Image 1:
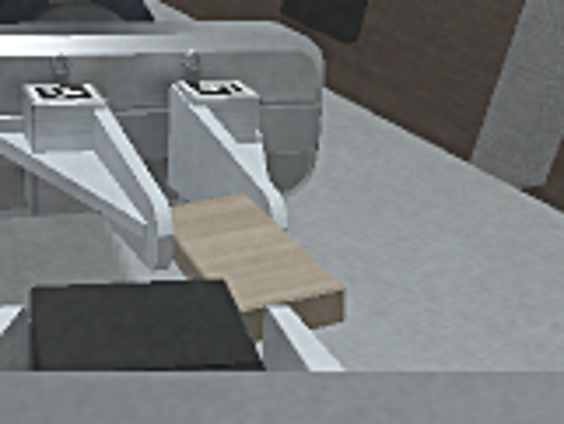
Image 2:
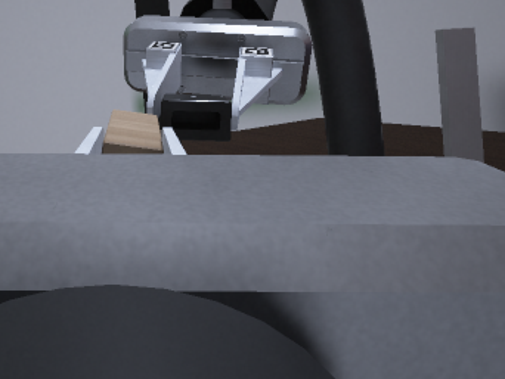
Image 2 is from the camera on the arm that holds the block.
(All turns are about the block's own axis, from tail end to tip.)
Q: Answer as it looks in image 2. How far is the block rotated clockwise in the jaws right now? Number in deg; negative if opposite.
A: 7
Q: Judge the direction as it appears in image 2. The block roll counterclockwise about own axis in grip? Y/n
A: no
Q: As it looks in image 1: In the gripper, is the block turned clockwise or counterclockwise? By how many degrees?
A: counterclockwise, 7°
